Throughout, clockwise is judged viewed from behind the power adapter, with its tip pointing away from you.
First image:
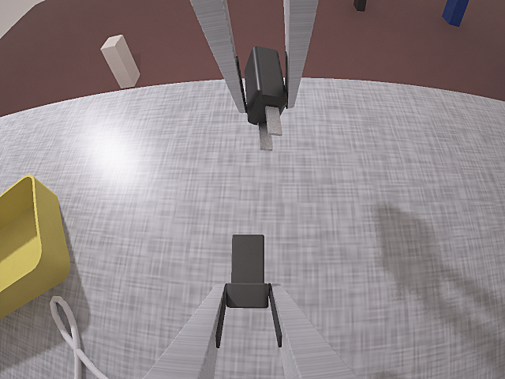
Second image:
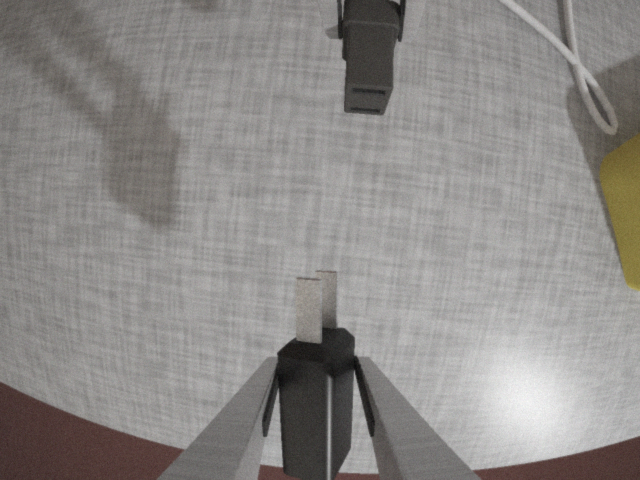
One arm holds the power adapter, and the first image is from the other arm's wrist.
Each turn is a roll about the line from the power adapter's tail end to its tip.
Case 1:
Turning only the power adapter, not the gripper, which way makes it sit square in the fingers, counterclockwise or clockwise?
Clockwise

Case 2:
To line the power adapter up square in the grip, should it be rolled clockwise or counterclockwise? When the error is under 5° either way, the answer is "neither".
Clockwise
